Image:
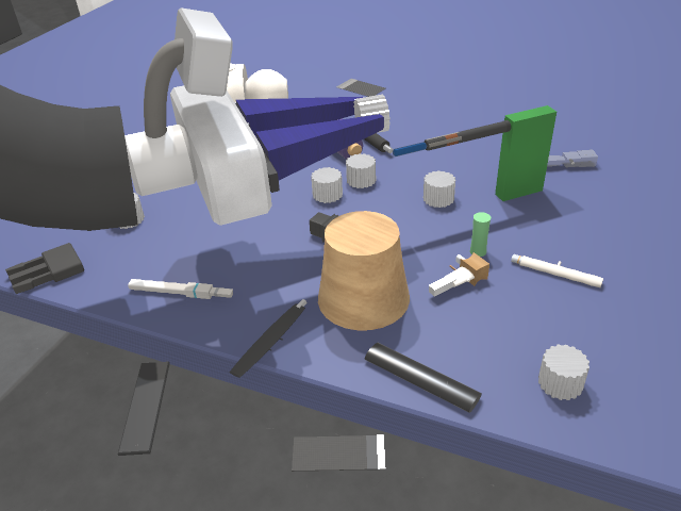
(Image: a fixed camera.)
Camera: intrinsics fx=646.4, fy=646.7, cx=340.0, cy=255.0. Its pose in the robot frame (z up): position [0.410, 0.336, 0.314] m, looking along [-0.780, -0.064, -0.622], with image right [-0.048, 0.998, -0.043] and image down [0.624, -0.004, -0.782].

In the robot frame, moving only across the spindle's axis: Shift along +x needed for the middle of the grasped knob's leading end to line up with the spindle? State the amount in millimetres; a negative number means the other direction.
6.0

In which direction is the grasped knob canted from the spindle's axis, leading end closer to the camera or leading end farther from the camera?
closer

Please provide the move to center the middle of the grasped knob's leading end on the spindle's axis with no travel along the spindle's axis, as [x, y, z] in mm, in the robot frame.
[6.0, 2.7, -31.2]

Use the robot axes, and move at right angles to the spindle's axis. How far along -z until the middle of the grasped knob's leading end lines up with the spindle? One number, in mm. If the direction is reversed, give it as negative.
31.2

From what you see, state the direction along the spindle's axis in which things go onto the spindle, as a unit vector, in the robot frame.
[-0.41, 0.91, 0.00]

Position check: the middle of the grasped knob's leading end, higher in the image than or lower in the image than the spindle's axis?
higher

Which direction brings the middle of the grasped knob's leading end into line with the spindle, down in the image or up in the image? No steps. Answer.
down

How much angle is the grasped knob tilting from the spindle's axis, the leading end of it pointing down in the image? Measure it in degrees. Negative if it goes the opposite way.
3

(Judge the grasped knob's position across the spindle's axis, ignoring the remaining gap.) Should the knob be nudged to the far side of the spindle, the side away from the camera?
Yes

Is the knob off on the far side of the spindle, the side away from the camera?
No
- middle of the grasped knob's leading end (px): (385, 112)
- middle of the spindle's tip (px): (393, 153)
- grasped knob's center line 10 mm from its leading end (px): (371, 115)
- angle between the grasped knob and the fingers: 9°
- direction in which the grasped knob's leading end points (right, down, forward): [0.97, -0.19, 0.12]
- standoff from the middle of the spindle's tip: 3.9 mm
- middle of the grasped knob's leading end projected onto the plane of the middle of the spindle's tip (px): (389, 111)
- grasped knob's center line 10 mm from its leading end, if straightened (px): (372, 115)
